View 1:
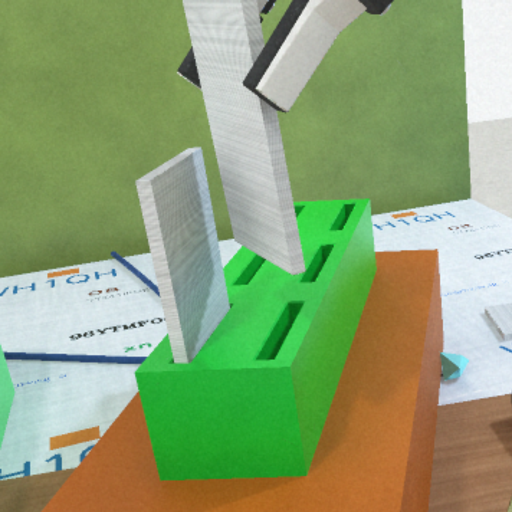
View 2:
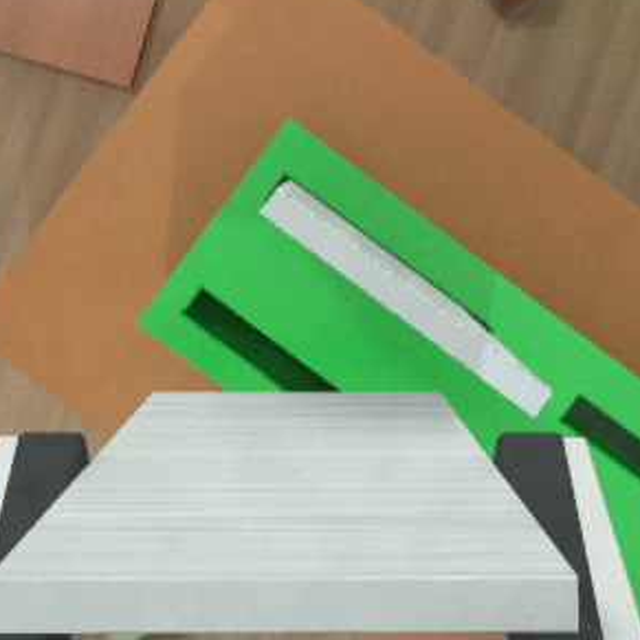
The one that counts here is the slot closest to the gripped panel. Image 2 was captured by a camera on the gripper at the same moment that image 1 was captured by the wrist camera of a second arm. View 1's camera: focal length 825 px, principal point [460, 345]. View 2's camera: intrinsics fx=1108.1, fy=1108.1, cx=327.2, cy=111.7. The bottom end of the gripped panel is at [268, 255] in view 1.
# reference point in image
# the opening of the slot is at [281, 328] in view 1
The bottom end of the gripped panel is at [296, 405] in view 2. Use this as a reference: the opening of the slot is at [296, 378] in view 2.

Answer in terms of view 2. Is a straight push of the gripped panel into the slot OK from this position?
No. Tilt the gripped panel's rear end 3° toward the bottom of the picture, pivoting on its tip. Roll it 36° clockwise, as seen from its rear end. Then slide it straight in.
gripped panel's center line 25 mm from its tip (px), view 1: [253, 183]
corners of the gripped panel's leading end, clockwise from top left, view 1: [234, 241], [246, 238], [305, 271], [292, 275]
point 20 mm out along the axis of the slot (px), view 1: [272, 274]
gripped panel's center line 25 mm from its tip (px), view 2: [294, 433]
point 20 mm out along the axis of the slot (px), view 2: [295, 400]
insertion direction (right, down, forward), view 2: [-0.02, 0.05, 1.00]
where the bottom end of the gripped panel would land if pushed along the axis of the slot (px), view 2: [298, 376]
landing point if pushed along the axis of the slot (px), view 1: [279, 328]
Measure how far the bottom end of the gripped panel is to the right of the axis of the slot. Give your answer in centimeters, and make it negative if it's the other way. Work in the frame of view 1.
-0.1
